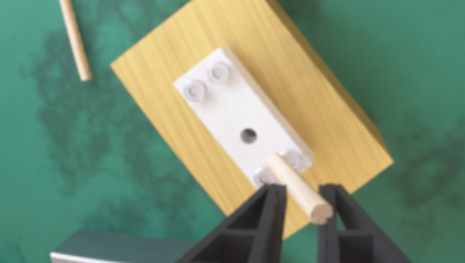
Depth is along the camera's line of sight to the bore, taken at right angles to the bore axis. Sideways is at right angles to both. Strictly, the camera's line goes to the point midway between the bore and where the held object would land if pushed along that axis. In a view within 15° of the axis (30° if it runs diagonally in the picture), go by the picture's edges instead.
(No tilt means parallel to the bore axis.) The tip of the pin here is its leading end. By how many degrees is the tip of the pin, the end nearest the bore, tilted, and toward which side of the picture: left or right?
12° to the left
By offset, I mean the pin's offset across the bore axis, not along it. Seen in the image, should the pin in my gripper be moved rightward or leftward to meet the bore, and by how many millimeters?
Leftward, 9.1 mm
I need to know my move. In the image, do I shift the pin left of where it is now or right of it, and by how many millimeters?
Left of it, 9.1 mm
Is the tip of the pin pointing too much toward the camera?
No
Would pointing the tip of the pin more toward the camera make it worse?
No
